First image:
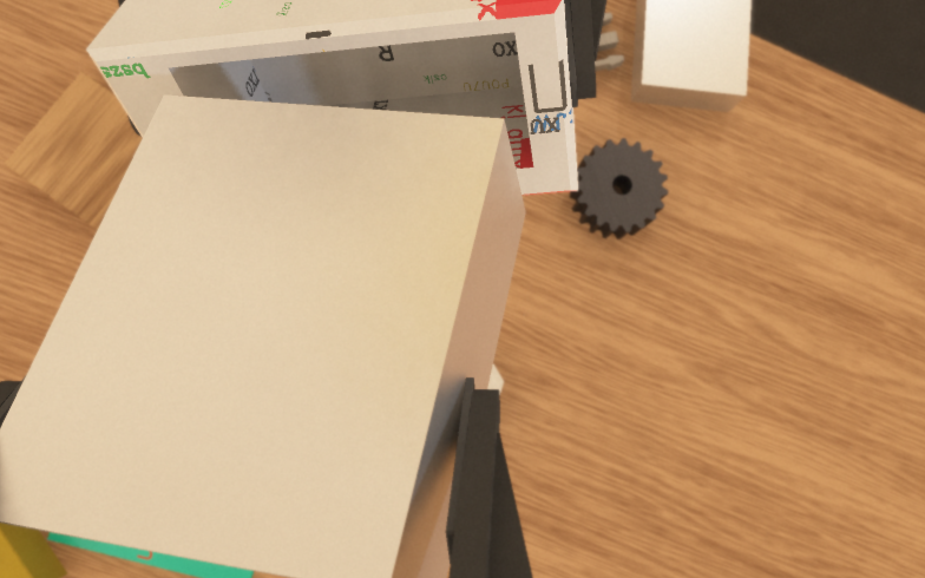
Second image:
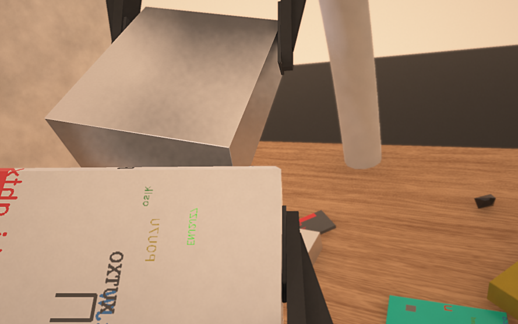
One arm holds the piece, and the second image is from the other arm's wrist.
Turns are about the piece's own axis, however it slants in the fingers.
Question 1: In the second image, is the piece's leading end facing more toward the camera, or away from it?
toward

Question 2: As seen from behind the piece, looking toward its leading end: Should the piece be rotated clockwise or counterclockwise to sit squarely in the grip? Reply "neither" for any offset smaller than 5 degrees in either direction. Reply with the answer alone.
clockwise

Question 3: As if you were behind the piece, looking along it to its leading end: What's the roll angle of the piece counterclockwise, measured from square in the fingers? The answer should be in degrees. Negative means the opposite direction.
6.7
